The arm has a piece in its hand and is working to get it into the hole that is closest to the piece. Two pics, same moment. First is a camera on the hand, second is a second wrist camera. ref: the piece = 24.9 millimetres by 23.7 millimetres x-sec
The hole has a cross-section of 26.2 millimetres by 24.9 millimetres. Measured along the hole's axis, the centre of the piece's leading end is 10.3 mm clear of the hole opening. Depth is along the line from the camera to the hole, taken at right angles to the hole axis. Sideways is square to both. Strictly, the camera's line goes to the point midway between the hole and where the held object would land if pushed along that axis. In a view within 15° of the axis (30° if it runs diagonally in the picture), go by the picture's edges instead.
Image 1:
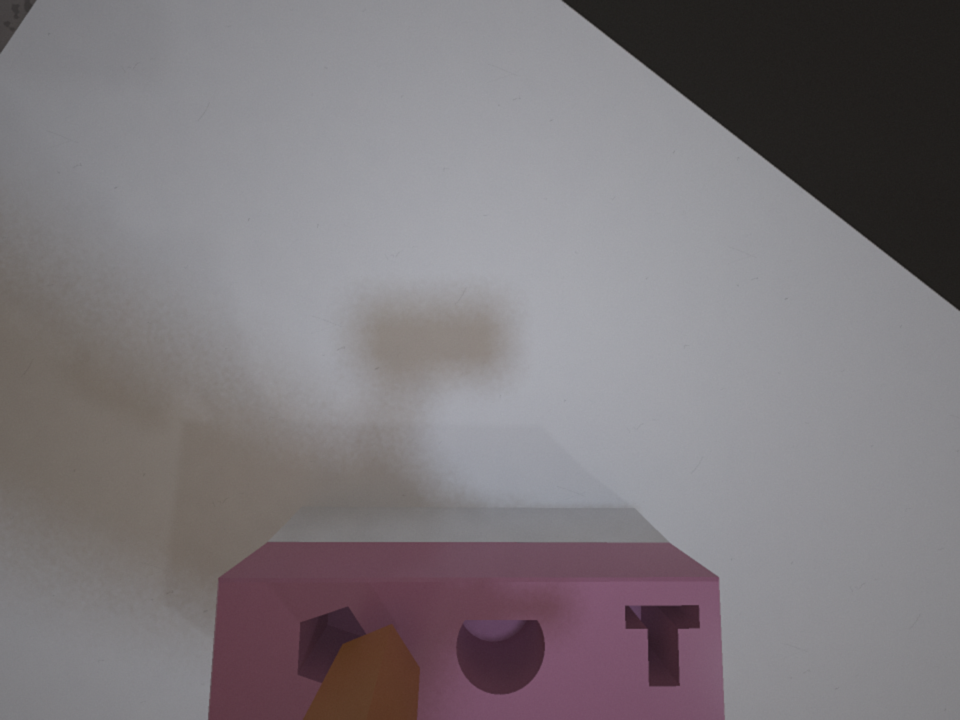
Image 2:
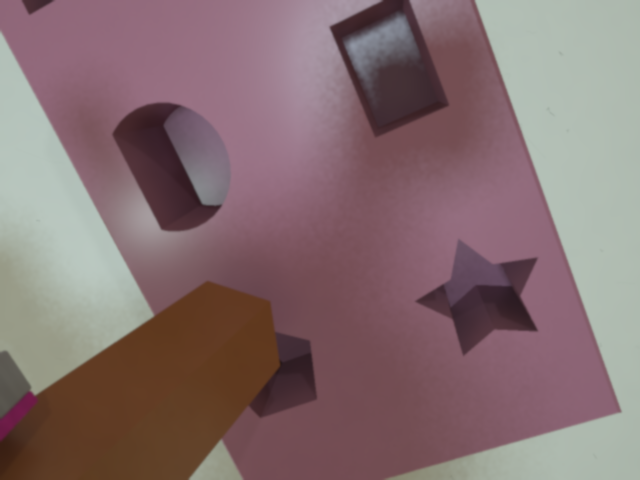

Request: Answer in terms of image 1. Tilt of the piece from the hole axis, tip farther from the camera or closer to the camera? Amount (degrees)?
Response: farther, 11°
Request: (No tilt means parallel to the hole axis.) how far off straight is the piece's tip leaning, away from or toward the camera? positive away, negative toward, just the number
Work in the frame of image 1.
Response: +11°
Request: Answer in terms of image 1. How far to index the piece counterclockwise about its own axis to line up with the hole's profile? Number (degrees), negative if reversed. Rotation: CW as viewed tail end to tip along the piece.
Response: -1
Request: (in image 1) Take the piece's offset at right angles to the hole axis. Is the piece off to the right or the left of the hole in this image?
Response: The right
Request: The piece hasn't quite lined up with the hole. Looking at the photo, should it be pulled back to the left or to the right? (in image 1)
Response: It should be pulled back to the left.
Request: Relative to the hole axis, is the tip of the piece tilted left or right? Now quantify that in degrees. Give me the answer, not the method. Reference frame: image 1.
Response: 0°
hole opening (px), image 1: (333, 648)
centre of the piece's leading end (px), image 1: (376, 671)
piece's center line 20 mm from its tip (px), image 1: (366, 706)
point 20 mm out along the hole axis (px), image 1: (310, 691)
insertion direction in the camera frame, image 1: [-0.04, 0.10, 0.99]
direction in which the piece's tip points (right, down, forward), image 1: [-0.11, 0.27, 0.96]
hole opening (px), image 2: (269, 371)
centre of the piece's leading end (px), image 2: (232, 332)
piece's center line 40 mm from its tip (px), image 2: (116, 438)
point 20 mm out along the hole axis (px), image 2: (250, 418)
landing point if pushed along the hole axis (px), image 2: (244, 314)
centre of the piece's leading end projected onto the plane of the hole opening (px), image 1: (383, 650)
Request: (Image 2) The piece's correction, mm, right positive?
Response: 12 mm
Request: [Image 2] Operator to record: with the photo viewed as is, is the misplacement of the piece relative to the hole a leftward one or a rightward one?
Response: Leftward
